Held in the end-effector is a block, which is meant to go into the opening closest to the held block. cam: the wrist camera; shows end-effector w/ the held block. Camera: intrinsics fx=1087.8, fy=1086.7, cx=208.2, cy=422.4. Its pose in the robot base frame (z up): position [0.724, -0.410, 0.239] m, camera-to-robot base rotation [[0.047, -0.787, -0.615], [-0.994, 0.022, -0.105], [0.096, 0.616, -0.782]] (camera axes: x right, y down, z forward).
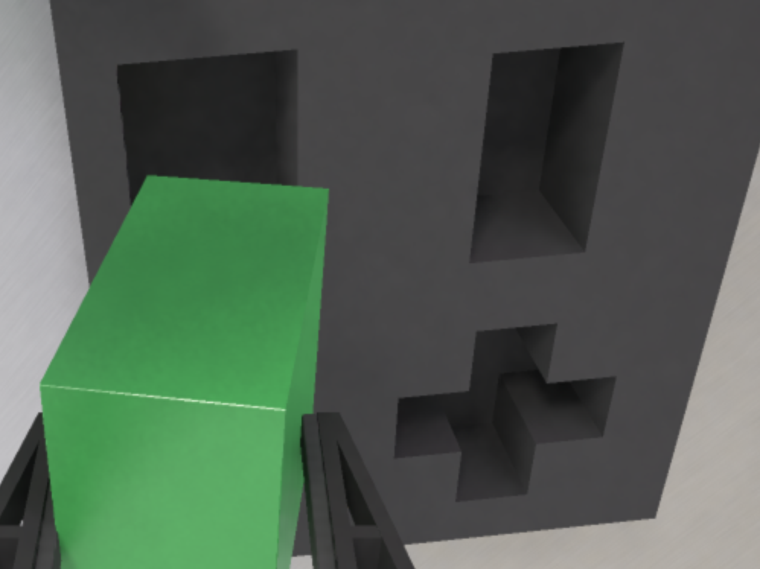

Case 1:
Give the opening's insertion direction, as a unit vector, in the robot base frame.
[0.00, 0.00, -1.00]

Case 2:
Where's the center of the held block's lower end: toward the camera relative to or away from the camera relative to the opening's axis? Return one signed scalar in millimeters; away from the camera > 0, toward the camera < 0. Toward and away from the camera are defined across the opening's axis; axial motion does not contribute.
2.5

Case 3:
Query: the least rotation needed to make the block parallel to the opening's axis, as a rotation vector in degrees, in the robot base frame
[15, -1, 0]

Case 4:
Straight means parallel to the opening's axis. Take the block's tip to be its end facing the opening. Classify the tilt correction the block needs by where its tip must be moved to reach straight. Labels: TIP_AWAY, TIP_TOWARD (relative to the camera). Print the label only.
TIP_TOWARD

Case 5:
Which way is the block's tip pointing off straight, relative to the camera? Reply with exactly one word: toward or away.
away

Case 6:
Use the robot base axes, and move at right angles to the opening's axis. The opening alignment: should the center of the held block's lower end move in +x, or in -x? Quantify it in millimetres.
2.7 mm +x

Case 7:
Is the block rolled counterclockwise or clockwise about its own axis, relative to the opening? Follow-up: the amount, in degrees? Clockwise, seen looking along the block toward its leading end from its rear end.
3 deg clockwise

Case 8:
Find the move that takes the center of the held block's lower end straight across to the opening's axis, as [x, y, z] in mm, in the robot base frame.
[2.7, -0.5, 0.0]

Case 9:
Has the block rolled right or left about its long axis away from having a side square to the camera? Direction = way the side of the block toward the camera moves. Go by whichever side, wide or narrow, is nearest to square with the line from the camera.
left
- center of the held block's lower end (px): (235, 313)
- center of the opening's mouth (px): (213, 189)
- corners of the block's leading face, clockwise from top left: (147, 175), (328, 188), (311, 435), (156, 419)
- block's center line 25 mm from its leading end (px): (210, 396)
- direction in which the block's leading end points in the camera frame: [0.17, -0.59, 0.79]
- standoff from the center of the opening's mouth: 42.5 mm
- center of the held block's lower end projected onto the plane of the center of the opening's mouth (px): (210, 201)
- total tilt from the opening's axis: 15 deg
